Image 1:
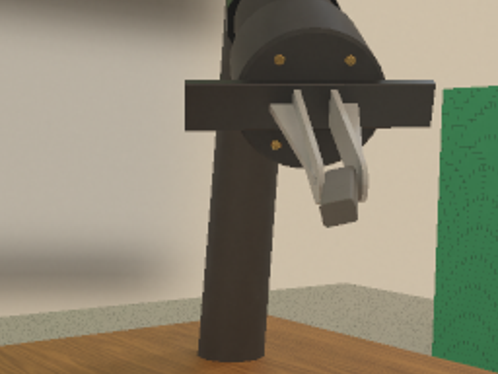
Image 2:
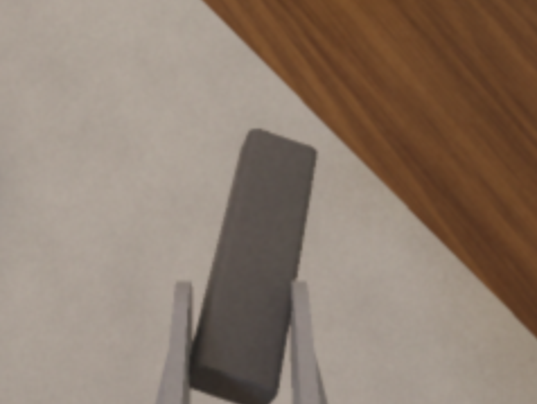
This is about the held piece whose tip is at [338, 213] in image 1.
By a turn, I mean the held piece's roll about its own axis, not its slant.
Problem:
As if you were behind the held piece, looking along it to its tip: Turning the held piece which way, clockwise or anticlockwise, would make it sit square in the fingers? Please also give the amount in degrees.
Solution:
Anticlockwise, 14.5°

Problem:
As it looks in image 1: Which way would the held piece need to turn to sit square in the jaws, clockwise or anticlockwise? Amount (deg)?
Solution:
Clockwise, 14.5°

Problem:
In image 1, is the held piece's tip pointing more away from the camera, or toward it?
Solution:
Toward
